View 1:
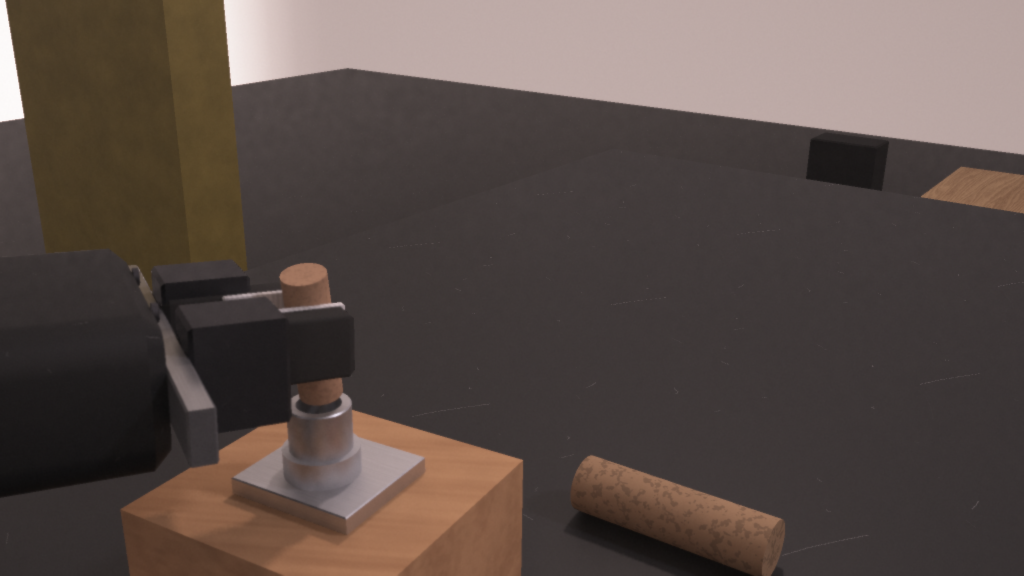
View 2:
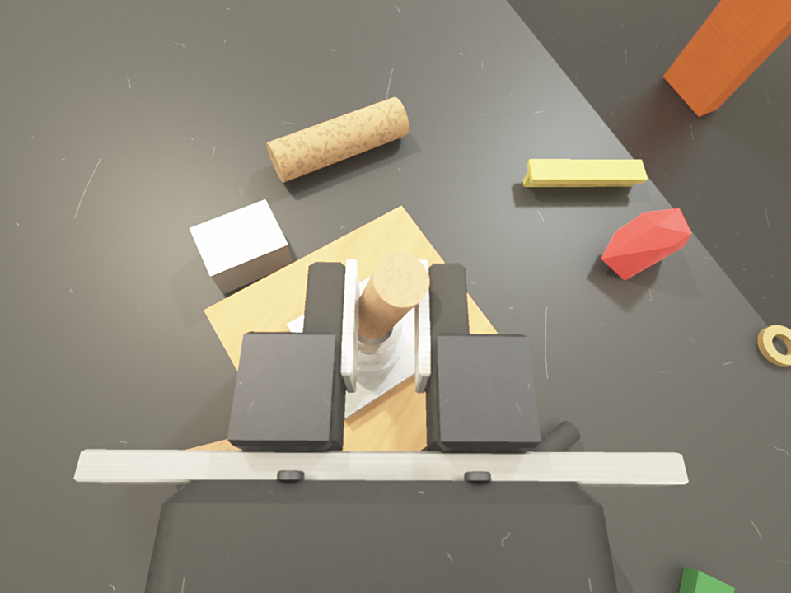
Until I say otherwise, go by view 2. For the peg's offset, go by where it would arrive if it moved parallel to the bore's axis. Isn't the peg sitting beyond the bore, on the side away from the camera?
Yes
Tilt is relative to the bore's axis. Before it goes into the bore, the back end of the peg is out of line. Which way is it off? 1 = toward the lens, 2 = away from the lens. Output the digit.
1
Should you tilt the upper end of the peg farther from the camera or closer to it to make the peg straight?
farther
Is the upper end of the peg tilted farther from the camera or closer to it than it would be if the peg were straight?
closer
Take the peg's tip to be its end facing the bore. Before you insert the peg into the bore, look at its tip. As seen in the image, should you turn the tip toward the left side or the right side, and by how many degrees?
The right side, 8 degrees
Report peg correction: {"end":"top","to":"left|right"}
{"end":"top","to":"left"}
